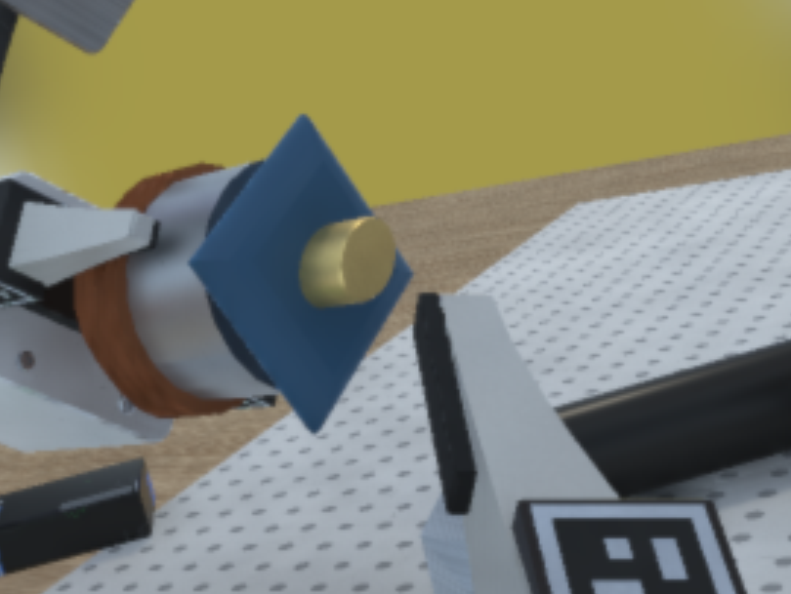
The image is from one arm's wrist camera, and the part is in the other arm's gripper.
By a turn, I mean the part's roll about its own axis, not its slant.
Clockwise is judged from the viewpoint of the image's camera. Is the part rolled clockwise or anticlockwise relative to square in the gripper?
Clockwise
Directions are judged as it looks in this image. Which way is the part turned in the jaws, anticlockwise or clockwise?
Clockwise
